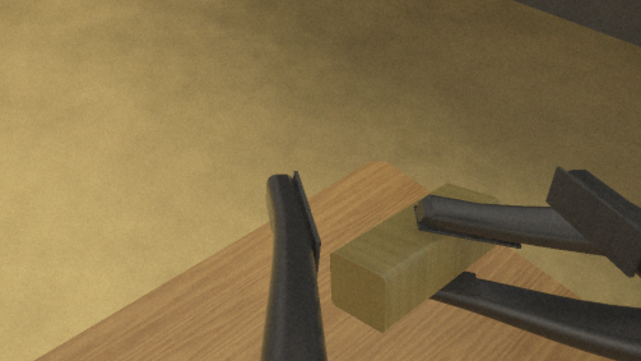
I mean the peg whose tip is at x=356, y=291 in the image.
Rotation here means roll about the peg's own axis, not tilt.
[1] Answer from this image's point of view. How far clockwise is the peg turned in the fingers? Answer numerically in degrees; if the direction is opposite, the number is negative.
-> -23

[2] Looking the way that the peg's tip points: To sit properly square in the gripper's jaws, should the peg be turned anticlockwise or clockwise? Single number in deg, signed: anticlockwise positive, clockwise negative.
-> +23
